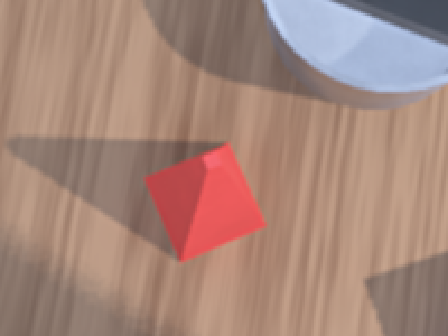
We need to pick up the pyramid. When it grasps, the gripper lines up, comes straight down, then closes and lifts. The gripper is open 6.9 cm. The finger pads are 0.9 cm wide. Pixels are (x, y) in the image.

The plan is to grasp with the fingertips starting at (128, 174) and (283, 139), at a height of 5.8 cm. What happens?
It's held firmly, and lifts cleanly.
